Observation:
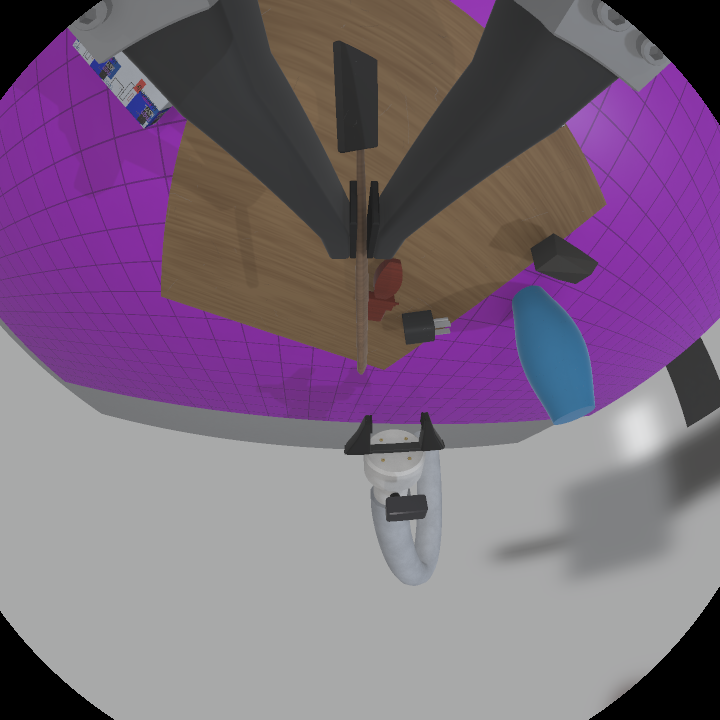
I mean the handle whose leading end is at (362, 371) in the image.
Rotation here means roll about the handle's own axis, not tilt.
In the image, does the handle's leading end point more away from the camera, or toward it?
away
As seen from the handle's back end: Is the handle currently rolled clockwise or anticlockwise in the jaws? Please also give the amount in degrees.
clockwise, 25°
